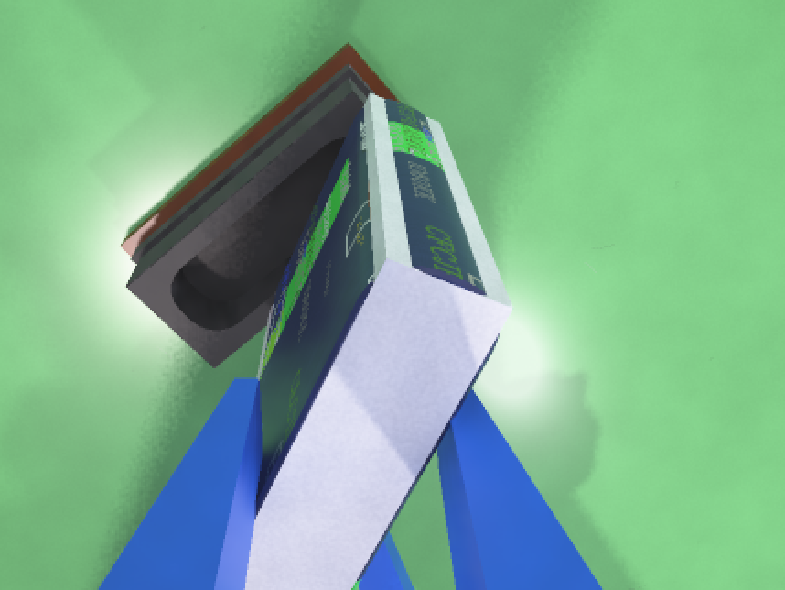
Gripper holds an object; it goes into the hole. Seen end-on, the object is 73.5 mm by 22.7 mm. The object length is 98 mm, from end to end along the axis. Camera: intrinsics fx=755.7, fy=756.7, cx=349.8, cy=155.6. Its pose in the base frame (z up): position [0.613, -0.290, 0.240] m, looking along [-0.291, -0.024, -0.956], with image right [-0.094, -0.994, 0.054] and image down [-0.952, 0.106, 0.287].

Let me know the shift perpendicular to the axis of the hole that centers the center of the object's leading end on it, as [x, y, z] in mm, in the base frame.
[-4.7, 21.1, 0.0]

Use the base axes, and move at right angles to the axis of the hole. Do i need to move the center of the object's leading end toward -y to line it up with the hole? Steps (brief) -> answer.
Move to the right ≈ -20.7 mm, along [-0.08, -1.00, 0.00]
Move away from the viewer ≈ 6.5 mm, along [-1.00, 0.08, 0.00]
y: -20.7 × -1.0 + 6.5 × 0.08 = 21.2 mm
So: No

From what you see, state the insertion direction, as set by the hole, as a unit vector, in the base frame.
[0.00, 0.00, -1.00]

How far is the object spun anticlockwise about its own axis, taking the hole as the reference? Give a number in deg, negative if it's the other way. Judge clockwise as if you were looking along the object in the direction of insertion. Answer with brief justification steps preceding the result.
Across its leading end, its midline runs from (317, 205) to (386, 233)
Matched to the hole, that would run from (326, 192) to (376, 245)
So it's rolled about 26° anticlockwise
So: 26

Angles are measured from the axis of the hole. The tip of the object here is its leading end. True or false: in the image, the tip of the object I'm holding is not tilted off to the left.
True

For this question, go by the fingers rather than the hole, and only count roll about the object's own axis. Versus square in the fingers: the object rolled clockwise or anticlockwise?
Clockwise

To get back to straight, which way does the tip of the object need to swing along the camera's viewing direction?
Away from the camera

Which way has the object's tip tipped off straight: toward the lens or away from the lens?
Toward the lens, by 2°.

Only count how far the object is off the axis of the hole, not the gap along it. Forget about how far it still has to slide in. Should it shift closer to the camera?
No

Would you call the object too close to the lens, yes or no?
Yes

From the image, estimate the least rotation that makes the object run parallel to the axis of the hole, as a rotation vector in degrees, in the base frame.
[3, 2, 0]
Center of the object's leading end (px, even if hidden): (351, 219)
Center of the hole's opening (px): (280, 237)
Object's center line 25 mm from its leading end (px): (351, 259)
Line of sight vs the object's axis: 24°
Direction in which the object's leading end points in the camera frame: [0.00, -0.32, 0.95]
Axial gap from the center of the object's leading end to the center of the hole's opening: 4.0 mm
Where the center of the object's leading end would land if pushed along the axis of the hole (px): (351, 214)
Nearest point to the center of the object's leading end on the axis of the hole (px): (279, 242)
